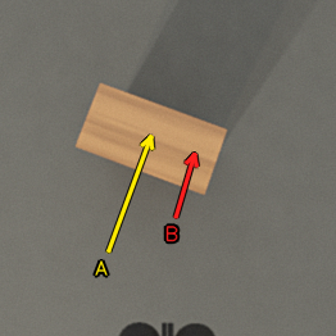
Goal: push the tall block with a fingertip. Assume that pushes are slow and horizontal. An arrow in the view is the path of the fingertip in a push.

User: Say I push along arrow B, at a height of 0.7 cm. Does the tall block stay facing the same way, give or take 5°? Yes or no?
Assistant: No
